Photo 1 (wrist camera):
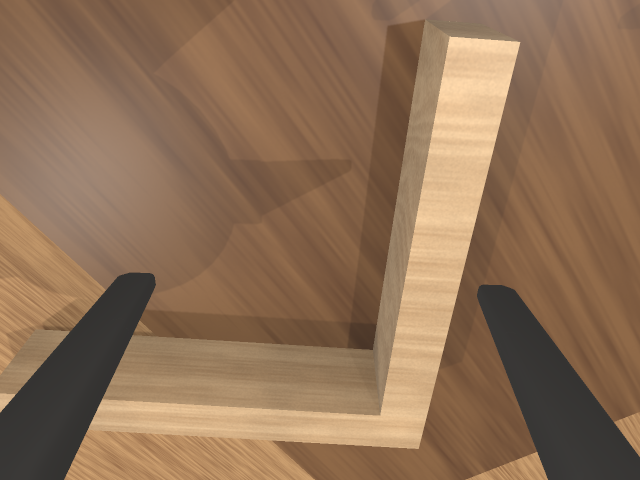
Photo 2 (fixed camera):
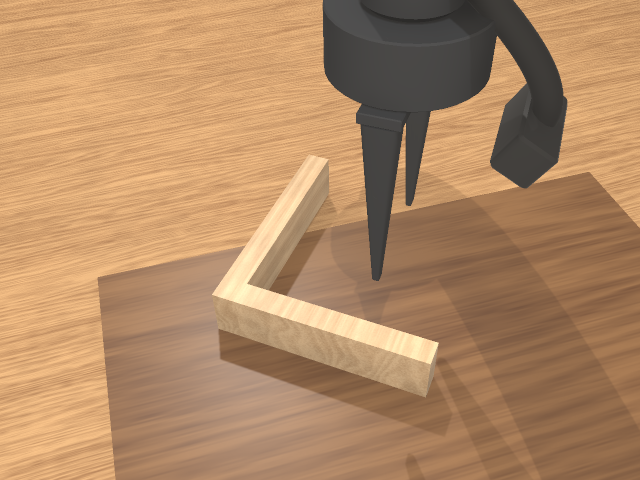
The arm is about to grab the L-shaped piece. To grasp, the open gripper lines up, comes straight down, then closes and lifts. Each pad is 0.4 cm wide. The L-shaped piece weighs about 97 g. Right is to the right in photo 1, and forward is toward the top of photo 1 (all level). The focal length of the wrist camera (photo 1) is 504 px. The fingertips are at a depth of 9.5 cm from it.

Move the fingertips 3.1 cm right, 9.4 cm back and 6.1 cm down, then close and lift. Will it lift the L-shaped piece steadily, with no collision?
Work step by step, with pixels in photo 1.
Open fingertips: (321, 392) and (479, 398)
Their height above the table: 2.1 cm
Way in: a finger hits the L-shaped piece at (318, 416).
Answer: No.

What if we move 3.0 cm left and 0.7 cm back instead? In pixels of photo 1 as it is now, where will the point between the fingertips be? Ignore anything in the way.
(161, 313)

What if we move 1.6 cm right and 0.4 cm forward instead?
(405, 267)

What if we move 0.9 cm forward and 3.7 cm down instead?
(319, 168)

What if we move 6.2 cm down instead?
(320, 165)

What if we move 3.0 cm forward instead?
(316, 134)

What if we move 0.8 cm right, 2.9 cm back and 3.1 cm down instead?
(347, 308)

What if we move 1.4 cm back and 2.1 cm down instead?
(318, 283)
